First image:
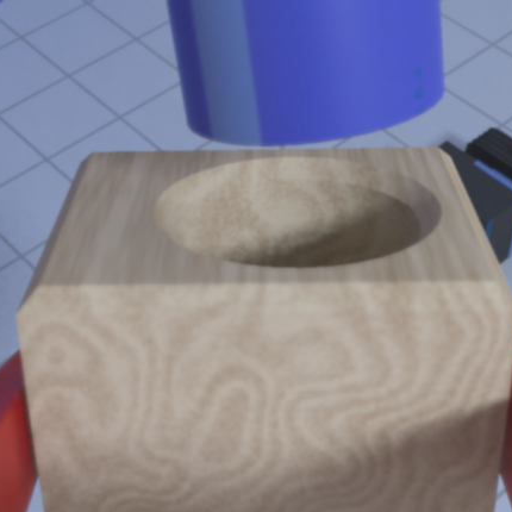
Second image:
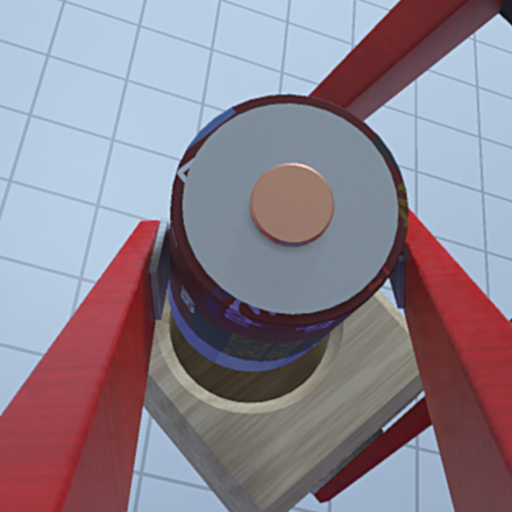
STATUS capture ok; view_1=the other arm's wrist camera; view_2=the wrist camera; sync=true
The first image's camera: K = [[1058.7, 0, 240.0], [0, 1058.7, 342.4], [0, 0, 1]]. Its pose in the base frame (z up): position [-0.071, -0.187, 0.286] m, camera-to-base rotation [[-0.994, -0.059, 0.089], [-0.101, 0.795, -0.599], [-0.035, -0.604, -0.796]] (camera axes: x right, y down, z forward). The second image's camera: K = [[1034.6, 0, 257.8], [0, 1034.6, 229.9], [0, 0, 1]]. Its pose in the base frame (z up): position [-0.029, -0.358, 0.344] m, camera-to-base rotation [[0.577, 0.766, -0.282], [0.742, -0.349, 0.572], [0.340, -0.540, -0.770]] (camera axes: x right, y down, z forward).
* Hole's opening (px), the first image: [296, 206]
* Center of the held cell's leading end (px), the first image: [314, 106]
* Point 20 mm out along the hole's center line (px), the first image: [297, 16]
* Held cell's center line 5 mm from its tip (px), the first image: [308, 57]
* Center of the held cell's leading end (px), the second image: [251, 287]
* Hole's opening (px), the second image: [250, 319]
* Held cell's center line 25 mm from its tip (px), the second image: [268, 254]
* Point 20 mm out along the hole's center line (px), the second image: [254, 284]
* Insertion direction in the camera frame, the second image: [-0.04, 0.34, 0.94]
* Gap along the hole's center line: 11.3 mm
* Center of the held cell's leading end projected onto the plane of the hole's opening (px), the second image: [249, 307]
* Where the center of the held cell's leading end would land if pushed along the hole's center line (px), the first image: [312, 210]

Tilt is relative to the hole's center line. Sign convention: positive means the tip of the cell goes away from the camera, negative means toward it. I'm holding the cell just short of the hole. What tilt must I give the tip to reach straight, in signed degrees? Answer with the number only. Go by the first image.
1.6

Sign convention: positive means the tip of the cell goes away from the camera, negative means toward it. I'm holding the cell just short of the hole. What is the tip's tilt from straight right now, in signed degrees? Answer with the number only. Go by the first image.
-1.6

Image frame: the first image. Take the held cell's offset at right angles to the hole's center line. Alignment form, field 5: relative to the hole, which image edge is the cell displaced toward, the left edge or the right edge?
Right edge

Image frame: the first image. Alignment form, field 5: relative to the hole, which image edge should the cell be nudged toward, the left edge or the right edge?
Left edge

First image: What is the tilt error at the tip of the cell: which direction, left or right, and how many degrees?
Right, 7.0°

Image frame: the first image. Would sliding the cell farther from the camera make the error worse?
No

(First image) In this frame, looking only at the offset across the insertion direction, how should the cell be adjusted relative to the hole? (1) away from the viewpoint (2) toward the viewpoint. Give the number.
1

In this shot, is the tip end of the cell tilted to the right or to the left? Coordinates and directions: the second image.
It's tilted to the left.

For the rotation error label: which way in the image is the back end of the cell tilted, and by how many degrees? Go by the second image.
Right, 3.8°
